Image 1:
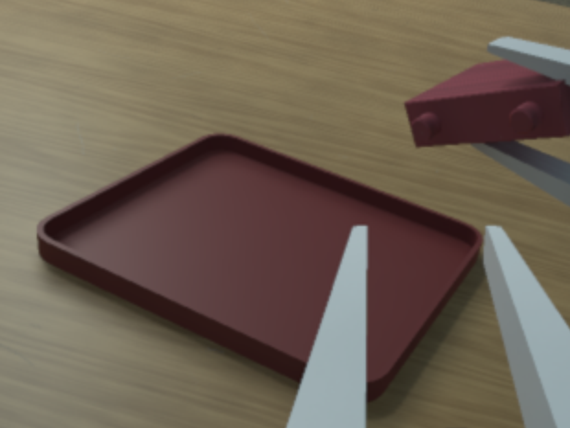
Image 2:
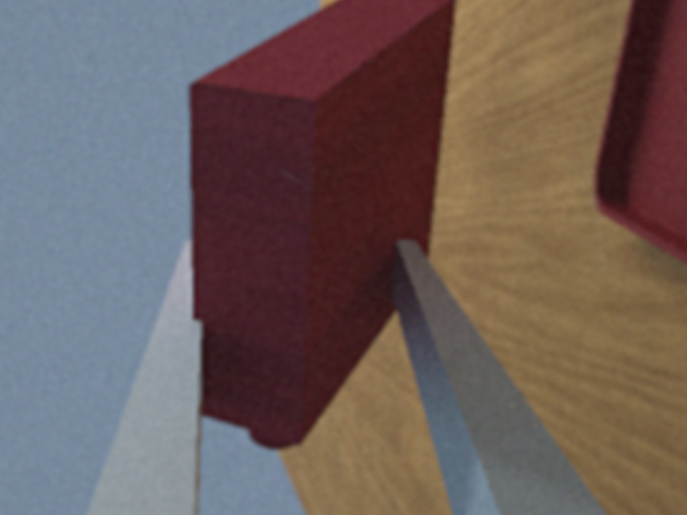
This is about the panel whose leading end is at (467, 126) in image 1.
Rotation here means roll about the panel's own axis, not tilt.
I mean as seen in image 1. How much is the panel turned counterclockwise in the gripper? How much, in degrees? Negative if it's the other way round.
27
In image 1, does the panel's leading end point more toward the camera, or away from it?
Toward
